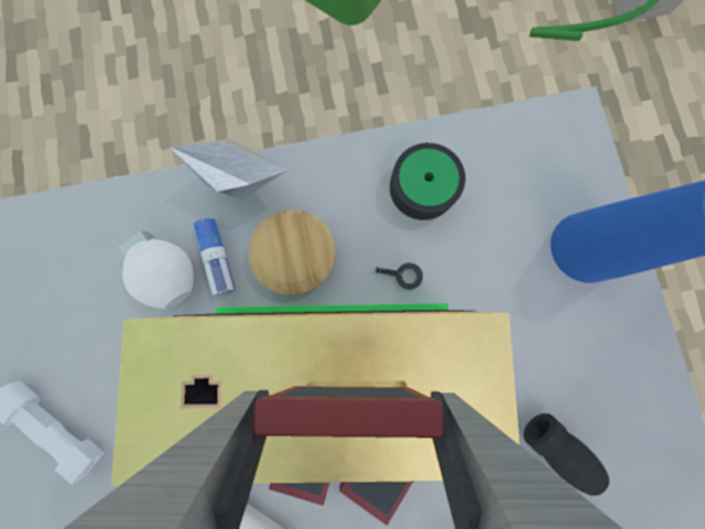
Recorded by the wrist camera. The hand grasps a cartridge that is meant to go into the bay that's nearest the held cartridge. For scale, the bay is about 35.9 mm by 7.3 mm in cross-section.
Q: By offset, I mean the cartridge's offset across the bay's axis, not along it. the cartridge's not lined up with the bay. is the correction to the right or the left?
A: to the right
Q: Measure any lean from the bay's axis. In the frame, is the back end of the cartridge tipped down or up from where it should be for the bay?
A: up
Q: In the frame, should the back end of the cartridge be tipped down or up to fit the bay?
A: down
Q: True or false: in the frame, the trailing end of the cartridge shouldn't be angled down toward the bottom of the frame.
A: False
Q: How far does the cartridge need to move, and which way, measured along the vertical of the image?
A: 3.7 mm toward the bottom
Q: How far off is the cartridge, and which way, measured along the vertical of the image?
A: 3.7 mm toward the top
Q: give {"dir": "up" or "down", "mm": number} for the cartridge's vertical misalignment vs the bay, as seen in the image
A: {"dir": "up", "mm": 3.7}
